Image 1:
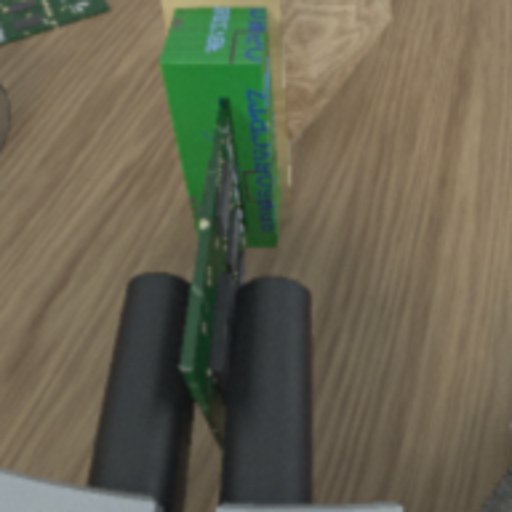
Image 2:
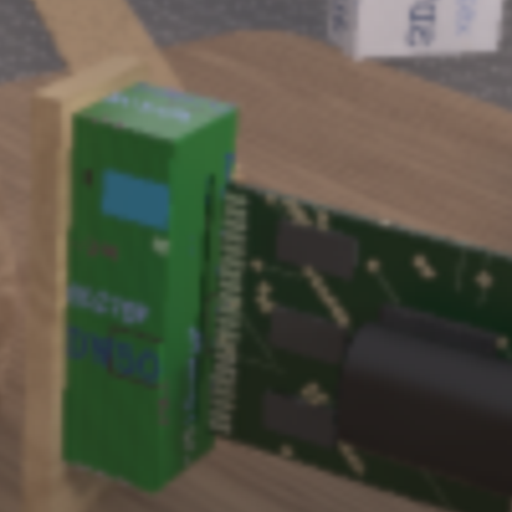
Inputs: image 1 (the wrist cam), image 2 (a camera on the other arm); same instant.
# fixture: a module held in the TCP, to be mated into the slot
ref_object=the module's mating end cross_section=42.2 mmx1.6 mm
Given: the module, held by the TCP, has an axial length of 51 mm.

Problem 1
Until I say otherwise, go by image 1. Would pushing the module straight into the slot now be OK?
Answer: Yes. It's lined up and straight, so slide it straight in.

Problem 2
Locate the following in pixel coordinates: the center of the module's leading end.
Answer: [233, 183]

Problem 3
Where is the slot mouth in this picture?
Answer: [234, 173]

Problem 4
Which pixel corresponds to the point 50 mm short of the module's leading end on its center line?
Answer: [209, 414]

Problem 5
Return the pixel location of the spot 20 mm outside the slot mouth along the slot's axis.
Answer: [225, 251]

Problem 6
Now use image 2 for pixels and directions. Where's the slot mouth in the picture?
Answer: [202, 305]

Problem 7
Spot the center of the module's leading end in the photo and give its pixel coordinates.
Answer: [218, 310]

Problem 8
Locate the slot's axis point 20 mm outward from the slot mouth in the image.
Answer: [318, 339]

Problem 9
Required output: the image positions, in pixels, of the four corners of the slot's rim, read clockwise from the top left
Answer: [207, 176], [214, 172], [198, 425], [191, 431]

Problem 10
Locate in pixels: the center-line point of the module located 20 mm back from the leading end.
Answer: [335, 344]

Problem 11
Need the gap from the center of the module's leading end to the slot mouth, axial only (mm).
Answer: 2.8 mm

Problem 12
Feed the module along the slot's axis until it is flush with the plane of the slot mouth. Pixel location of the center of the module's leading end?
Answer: [202, 305]

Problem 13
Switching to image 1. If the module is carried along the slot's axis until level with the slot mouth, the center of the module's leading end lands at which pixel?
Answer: [234, 173]
